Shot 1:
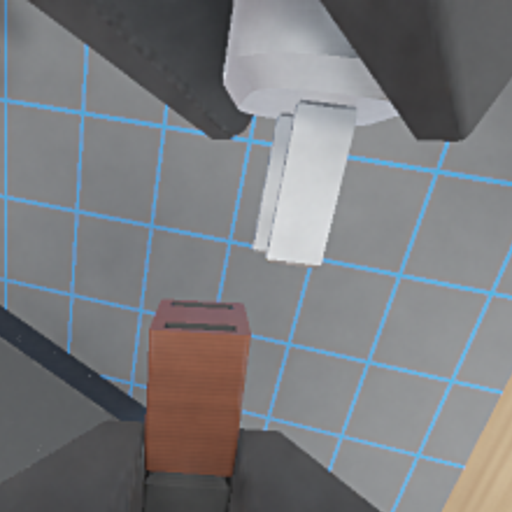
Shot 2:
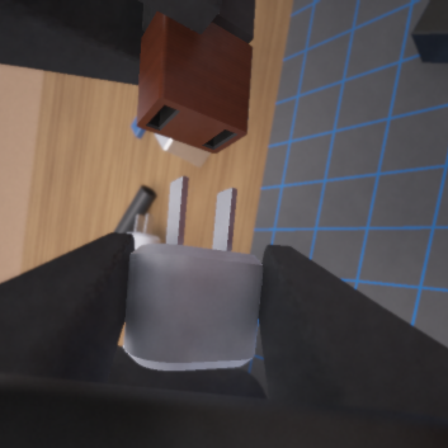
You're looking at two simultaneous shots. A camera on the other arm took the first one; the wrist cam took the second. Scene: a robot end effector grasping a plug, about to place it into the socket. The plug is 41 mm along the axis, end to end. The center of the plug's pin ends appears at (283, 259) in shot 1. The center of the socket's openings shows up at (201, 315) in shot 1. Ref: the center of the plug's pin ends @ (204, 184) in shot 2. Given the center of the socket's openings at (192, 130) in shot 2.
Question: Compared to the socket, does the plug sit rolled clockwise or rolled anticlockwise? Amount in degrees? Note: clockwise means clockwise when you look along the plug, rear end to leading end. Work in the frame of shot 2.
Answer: 4° anticlockwise
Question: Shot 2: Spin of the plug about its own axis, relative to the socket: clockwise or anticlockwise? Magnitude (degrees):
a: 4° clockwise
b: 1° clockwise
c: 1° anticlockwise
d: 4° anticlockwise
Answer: d
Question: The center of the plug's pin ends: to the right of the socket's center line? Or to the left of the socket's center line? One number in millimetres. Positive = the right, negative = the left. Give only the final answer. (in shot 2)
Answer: 3
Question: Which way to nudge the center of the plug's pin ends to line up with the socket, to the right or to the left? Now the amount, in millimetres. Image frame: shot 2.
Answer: 3 mm left
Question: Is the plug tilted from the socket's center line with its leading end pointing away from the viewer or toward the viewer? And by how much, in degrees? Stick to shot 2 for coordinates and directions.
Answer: 4° toward
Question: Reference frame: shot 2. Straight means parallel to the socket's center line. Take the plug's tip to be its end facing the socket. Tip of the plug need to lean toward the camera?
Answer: No
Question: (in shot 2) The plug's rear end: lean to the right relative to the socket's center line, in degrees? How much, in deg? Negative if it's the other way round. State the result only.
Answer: -1
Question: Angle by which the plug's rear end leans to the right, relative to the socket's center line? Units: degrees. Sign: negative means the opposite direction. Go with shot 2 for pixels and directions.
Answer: -1
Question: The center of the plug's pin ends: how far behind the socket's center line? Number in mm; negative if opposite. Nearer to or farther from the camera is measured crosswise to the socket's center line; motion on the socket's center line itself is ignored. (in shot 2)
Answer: 13
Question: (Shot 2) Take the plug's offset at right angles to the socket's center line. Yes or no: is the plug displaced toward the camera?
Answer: No
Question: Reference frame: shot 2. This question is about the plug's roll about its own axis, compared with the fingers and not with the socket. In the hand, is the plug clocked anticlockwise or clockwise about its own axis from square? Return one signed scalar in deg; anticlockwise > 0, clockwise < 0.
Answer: -29
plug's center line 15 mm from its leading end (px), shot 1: (314, 111)
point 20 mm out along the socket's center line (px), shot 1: (218, 103)
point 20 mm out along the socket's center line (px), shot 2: (185, 235)
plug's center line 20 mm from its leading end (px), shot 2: (196, 271)
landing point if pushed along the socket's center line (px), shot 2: (205, 161)
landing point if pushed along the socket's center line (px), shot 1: (276, 304)
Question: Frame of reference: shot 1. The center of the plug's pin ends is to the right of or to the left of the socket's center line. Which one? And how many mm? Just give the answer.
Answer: 9 mm right
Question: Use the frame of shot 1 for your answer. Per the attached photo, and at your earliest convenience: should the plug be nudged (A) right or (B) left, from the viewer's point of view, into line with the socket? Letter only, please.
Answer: B
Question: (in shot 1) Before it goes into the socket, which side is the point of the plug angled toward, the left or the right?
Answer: It's angled toward the left.
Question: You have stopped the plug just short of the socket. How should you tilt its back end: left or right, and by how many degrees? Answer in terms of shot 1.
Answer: Left, 4°
